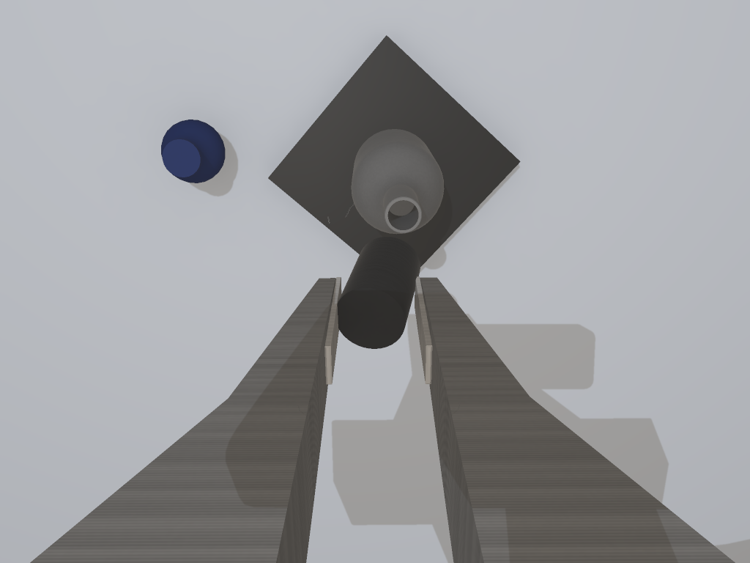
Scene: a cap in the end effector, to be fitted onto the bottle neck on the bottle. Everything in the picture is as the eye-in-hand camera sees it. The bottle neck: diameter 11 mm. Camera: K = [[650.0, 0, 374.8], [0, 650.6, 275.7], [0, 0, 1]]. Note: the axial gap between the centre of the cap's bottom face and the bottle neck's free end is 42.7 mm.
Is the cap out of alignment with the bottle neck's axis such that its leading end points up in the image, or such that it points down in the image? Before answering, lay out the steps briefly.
Leading end at (389, 264)
20 mm back along its center line: (373, 309)
If it were straight, that would be at (392, 294)
The difference has a component of 16.5 px down in the image
At about 4.58 px/mm, that's 16.5 / 4.58 = 3.6 mm
Its tail end leans asin(3.6 / 20) = 10° that way, so its leading end points up in the image
Final answer: Up
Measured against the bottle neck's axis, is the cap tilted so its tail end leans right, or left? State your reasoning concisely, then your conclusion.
Leading end at (389, 264)
20 mm back along its center line: (373, 309)
If it were straight, that would be at (392, 294)
The difference has a component of 19.1 px left
At about 4.91 px/mm, that's 19.1 / 4.91 = 3.9 mm
Its tail end leans asin(3.9 / 20) = 11° that way, so its leading end points right
Final answer: Left
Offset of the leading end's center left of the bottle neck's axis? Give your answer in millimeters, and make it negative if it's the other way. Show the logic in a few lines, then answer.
Leading end at (389, 264), bottle neck at (403, 215)
Gap along the axis ≈ 42.7 mm
Pushed straight on, it lands at (385, 219)
Its miss has a component of 17.9 px left
Scale that way ≈ 3.41 px/mm
Offset = 17.9 / 3.41 = 5.2 mm
Final answer: 5.2
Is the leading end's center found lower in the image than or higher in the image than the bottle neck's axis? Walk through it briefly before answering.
Leading end at (389, 264), bottle neck at (403, 215)
Gap along the axis ≈ 42.7 mm
Pushed straight on, it lands at (385, 219)
Its miss has a component of 4.2 px down in the image
Scale that way ≈ 3.33 px/mm
Offset = 4.2 / 3.33 = 1.3 mm
Final answer: Lower
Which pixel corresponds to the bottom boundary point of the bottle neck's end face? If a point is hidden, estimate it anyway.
(403, 233)
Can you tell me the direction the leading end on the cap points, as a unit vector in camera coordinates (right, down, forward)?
[0.19, -0.48, 0.86]
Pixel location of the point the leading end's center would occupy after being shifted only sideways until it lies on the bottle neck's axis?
(412, 259)
